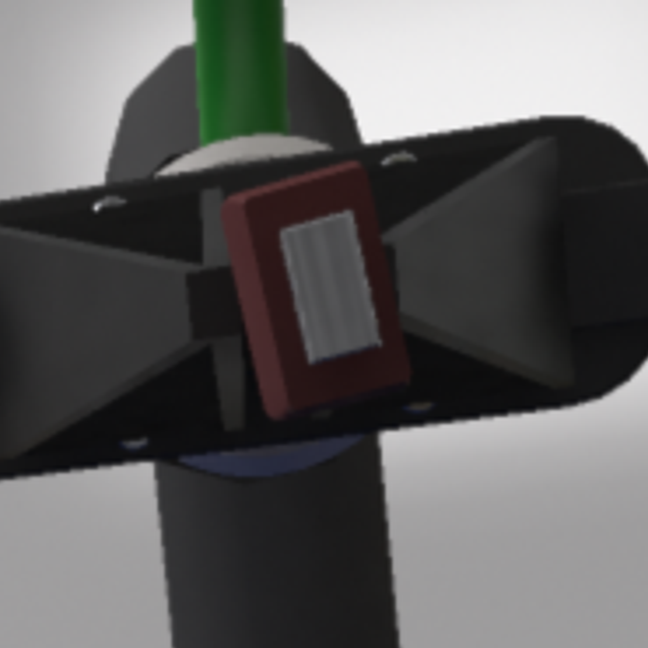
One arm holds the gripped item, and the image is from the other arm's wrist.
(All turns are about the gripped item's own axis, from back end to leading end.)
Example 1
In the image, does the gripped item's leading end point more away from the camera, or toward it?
toward
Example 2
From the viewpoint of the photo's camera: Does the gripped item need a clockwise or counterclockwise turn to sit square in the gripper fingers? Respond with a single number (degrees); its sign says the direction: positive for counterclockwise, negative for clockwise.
-7
